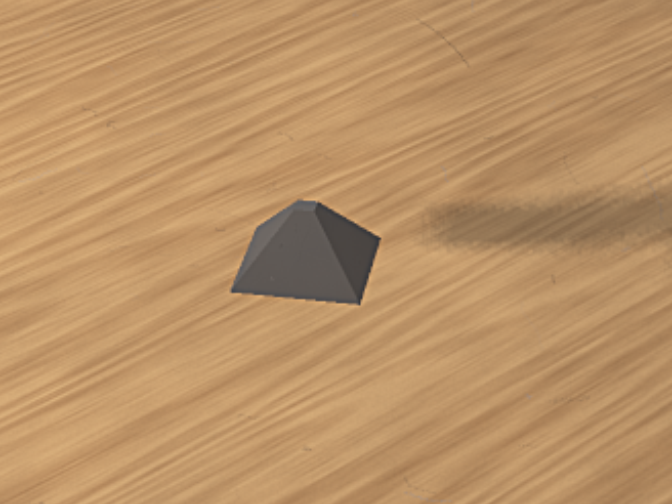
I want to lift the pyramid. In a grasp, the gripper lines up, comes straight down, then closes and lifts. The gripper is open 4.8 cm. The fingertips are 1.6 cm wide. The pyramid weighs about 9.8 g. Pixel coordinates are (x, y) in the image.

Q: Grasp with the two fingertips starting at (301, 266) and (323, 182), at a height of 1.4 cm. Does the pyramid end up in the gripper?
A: No.
